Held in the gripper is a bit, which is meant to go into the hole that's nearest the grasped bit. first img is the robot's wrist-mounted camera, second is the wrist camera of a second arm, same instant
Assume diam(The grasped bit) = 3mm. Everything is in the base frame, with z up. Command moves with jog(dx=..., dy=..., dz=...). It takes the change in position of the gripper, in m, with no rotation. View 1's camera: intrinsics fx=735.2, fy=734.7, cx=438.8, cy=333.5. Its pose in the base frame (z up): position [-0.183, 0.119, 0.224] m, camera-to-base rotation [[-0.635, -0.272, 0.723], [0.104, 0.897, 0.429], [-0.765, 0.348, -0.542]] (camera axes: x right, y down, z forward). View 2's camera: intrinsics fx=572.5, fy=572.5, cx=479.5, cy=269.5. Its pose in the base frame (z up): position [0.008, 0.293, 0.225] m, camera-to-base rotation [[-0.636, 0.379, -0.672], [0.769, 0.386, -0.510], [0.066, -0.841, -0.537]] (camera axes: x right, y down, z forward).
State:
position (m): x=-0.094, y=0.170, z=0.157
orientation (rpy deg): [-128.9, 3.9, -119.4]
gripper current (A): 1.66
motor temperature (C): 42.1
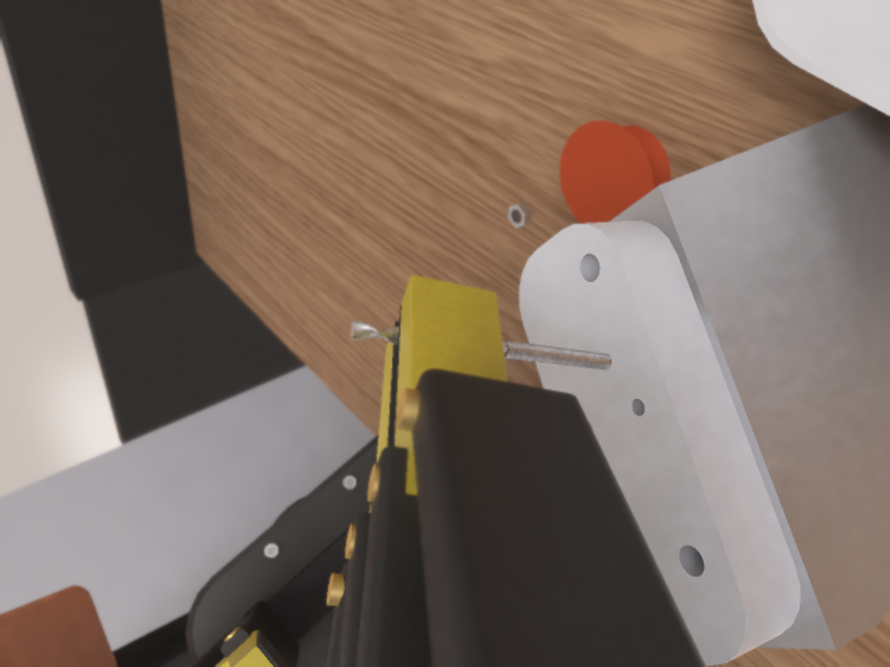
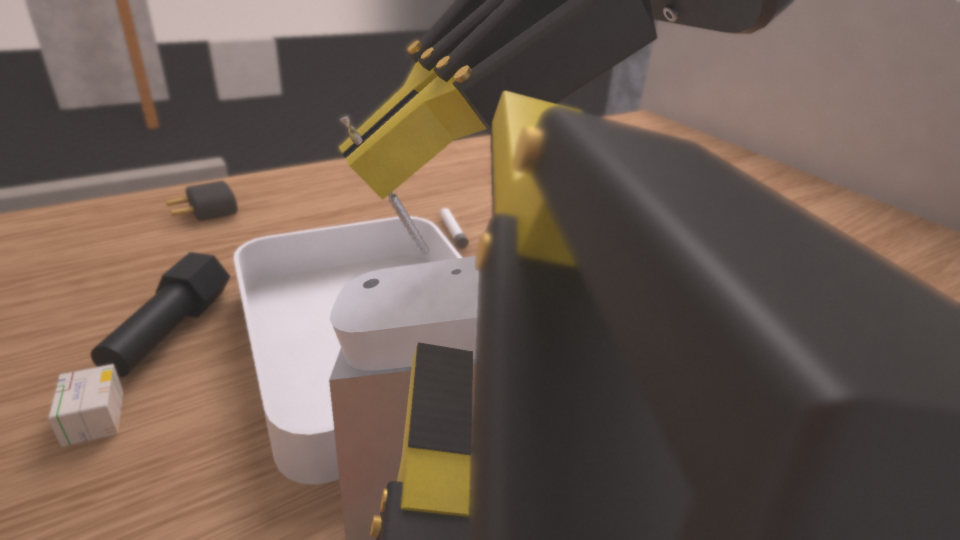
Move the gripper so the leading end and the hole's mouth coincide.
jog(dx=-0.004, dy=0.010, dz=-0.004)

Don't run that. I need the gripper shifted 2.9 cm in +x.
jog(dx=0.029, dy=0.000, dz=0.000)
